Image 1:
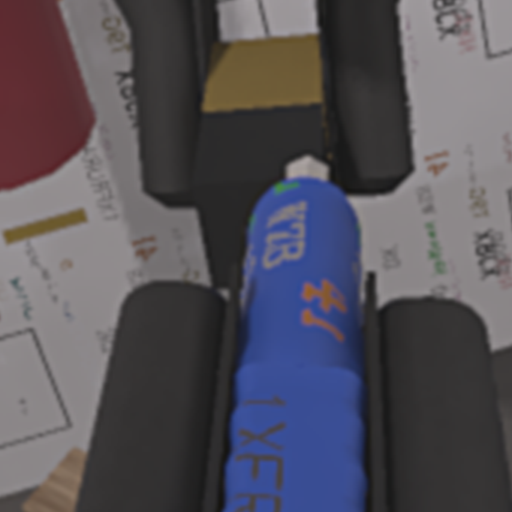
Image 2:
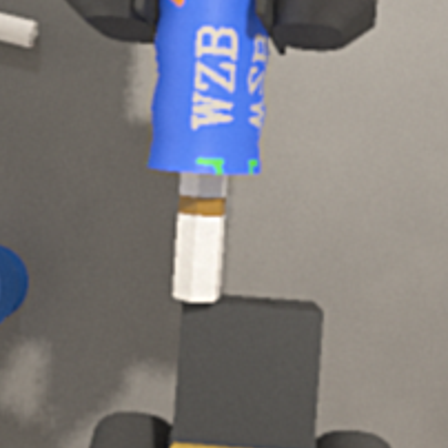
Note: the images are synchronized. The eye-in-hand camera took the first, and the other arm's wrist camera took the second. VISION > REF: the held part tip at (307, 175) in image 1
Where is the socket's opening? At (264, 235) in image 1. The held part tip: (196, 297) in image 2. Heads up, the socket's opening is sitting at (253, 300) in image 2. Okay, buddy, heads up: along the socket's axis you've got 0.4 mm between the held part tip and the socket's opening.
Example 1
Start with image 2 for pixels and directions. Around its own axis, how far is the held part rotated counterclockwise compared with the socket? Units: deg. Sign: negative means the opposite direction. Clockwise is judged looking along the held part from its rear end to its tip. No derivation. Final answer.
-8
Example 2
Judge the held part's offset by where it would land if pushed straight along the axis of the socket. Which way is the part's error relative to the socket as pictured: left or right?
Left
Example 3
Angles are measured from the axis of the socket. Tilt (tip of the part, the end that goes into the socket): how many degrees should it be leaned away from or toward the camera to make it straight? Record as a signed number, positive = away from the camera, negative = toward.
-7°
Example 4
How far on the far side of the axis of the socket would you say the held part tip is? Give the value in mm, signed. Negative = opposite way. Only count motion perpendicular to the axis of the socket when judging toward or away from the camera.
-6.2
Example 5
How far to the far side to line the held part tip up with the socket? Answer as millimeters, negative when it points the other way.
6.2
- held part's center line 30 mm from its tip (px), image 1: (297, 431)
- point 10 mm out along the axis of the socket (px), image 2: (261, 183)
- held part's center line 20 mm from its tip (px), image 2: (213, 38)
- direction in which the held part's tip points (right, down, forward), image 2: [-0.06, 0.99, 0.08]
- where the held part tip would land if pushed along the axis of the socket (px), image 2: (196, 302)
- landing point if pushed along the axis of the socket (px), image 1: (307, 172)
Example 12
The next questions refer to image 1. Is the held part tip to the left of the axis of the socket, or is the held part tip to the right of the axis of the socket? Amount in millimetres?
right, 3.4 mm
